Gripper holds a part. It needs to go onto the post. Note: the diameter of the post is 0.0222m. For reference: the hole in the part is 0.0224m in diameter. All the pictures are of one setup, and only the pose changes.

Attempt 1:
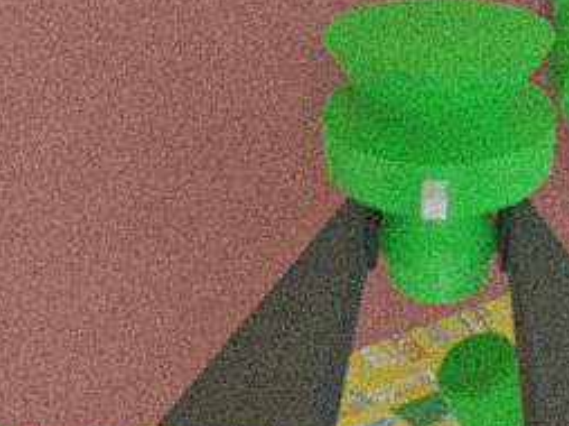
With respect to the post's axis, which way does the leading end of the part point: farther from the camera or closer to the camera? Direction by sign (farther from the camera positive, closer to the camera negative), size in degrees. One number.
10

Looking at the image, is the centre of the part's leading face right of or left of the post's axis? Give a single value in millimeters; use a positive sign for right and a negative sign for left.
3.1

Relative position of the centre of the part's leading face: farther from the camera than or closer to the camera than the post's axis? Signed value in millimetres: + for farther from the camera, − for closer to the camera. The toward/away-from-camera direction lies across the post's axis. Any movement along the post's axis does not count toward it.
5.8

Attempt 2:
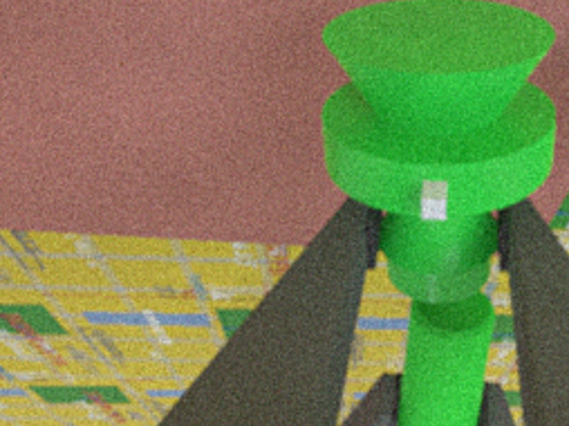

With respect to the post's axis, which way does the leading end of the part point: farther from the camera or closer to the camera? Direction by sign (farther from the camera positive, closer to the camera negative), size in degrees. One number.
1

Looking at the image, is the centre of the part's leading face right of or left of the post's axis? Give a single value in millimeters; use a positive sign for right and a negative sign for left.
-4.9

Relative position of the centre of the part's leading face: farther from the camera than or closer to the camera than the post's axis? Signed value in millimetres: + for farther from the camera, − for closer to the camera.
0.4

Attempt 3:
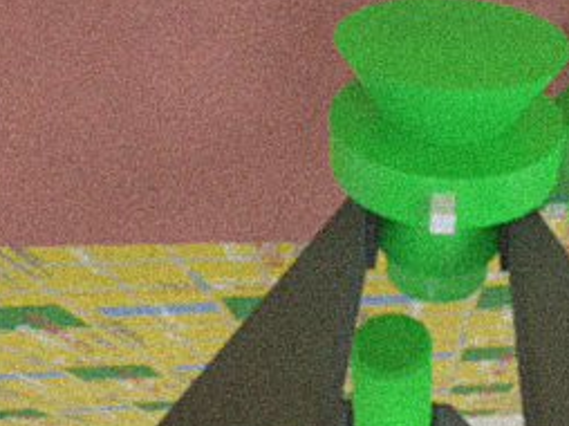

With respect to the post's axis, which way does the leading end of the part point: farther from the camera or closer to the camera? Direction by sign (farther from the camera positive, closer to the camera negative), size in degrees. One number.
-2

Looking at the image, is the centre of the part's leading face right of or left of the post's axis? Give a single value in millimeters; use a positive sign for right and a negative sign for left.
11.7

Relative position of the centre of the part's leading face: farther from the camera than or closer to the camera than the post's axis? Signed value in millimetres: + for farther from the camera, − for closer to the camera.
3.8

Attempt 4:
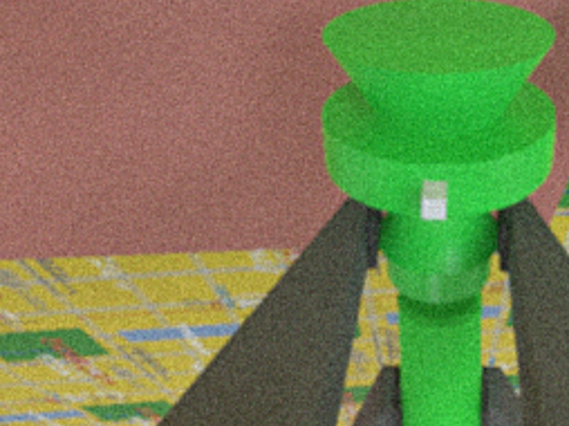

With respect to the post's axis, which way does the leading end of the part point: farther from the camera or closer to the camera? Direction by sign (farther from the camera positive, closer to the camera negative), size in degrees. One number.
-1

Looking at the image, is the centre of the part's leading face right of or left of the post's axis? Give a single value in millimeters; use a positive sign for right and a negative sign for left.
0.0

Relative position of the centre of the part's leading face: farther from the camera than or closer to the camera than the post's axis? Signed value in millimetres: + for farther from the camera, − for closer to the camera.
-0.1

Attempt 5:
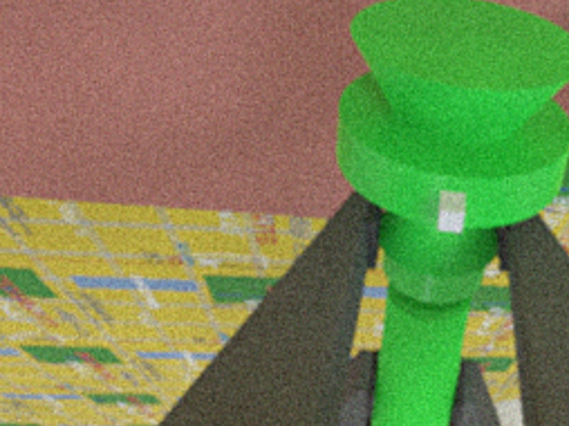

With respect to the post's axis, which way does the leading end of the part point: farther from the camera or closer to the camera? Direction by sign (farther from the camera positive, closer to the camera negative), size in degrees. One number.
0

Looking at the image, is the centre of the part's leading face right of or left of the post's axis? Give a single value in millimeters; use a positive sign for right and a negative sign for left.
0.0

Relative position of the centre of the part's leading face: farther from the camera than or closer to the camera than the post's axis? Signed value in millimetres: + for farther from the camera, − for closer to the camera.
0.1

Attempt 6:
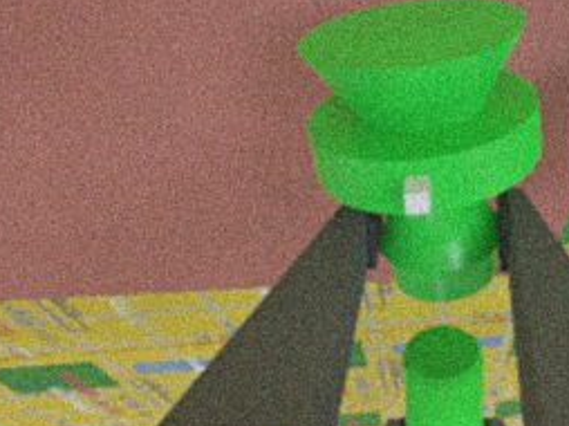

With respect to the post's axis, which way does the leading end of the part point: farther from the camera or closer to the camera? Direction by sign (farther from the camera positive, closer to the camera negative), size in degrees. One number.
-1

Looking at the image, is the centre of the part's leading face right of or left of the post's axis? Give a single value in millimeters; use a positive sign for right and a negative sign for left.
1.3

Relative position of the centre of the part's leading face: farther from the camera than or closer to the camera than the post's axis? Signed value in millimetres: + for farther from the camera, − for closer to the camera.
-1.3

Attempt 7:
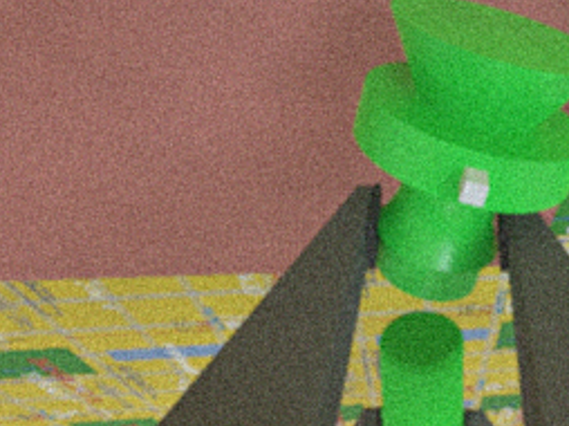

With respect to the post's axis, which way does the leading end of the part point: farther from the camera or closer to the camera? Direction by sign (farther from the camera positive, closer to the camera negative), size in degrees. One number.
-4

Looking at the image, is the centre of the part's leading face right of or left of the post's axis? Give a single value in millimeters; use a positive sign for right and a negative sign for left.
1.4

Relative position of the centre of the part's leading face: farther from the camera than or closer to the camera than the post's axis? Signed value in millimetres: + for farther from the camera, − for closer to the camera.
3.3

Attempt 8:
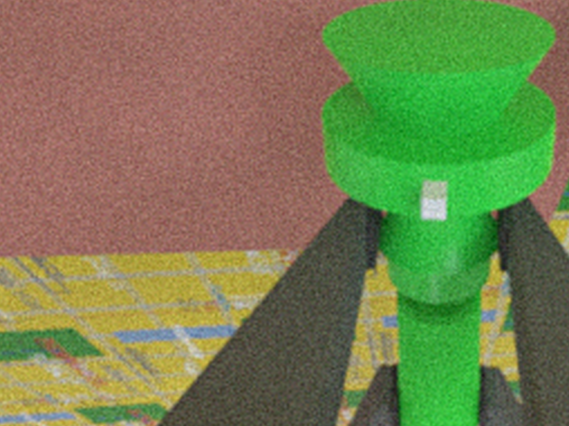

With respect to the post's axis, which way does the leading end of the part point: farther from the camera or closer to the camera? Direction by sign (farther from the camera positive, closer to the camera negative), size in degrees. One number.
0

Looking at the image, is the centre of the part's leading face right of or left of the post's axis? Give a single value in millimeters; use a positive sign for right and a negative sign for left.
0.0

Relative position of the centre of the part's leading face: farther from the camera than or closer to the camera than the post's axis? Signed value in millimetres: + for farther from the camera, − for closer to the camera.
0.0
